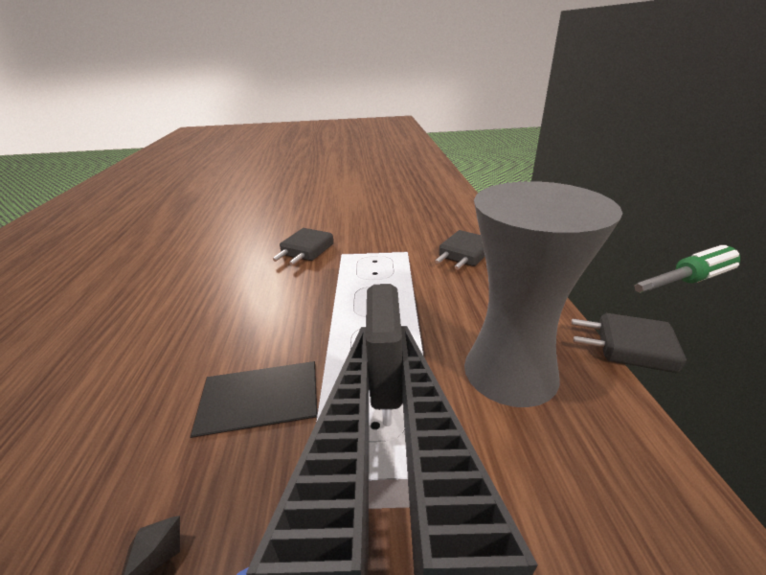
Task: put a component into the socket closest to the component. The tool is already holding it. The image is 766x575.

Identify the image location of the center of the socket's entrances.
(375, 409)
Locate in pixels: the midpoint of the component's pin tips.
(386, 406)
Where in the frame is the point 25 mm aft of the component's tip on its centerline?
(385, 369)
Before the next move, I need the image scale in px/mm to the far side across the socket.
1.6
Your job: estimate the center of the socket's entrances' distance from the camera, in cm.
20.1 cm
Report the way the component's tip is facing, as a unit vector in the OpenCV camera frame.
[0.03, 0.84, 0.55]
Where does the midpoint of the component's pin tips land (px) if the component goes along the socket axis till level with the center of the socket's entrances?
(387, 411)
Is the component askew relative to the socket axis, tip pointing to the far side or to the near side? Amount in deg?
0 degrees
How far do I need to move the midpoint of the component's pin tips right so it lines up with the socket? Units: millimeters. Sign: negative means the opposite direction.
-6
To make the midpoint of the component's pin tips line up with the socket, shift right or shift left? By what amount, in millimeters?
left, 6 mm
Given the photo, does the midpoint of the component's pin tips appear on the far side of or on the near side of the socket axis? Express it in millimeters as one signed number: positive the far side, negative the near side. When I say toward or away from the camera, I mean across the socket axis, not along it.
-2
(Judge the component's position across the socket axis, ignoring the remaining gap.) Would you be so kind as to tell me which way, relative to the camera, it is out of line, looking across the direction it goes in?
Toward the camera
